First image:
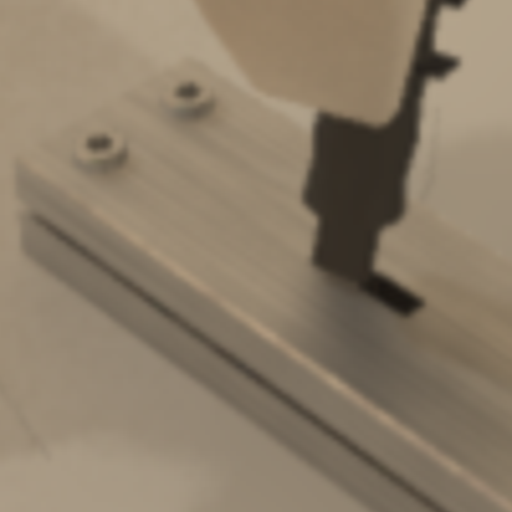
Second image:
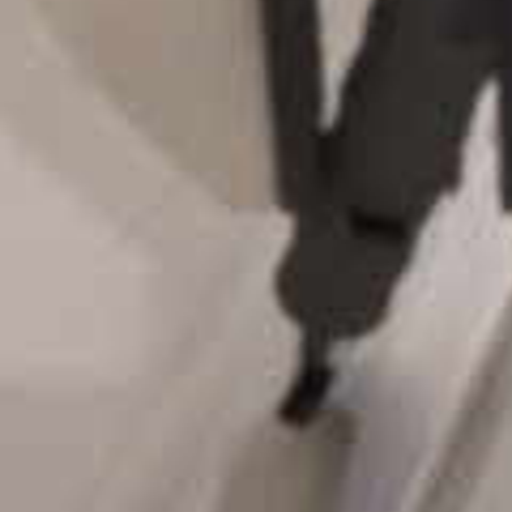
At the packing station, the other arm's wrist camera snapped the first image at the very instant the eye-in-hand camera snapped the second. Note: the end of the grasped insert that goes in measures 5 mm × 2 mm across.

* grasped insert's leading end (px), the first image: (341, 270)
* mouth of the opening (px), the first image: (391, 294)
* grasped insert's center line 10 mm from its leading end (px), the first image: (361, 158)
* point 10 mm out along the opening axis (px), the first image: (391, 195)
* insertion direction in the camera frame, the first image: [0.04, 0.83, 0.56]
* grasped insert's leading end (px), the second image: (314, 336)
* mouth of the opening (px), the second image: (306, 393)
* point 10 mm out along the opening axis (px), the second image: (297, 301)
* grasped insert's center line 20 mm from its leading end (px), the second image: (383, 161)
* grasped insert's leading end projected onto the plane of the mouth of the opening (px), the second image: (314, 340)
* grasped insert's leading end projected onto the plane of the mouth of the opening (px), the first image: (341, 275)

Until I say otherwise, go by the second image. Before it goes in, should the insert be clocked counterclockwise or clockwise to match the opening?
clockwise

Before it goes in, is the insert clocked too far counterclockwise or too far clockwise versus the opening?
counterclockwise

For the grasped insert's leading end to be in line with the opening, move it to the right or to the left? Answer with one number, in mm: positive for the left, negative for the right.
+0.9

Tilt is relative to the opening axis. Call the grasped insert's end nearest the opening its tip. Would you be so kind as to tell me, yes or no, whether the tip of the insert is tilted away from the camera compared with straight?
Yes

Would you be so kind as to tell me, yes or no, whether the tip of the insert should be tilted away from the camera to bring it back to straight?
No

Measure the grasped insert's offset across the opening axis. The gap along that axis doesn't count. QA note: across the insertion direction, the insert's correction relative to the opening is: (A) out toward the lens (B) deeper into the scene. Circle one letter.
A

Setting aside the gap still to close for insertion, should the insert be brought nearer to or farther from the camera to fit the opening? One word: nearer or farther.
nearer

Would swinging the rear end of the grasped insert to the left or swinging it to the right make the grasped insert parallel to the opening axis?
left

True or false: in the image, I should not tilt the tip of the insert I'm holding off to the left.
True
